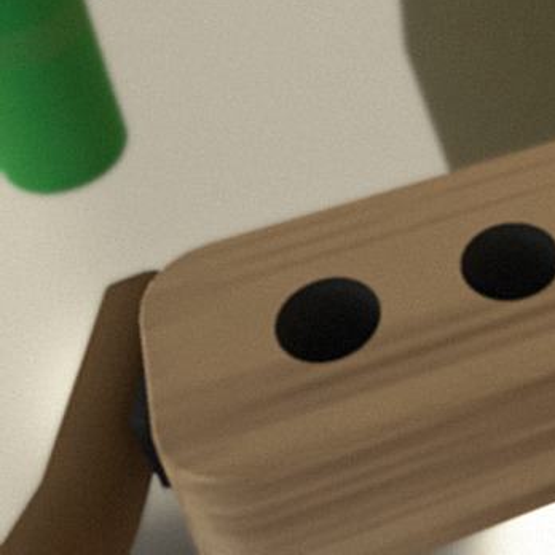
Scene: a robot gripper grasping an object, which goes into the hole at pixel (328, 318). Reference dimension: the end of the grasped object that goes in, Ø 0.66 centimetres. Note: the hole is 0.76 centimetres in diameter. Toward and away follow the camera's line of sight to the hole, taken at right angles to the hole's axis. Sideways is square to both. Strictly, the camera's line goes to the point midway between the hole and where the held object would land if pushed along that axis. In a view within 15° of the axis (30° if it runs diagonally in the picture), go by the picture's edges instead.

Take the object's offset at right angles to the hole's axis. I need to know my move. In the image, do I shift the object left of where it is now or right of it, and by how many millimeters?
Right of it, 11.6 mm

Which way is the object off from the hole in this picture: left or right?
left

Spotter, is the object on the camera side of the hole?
Yes
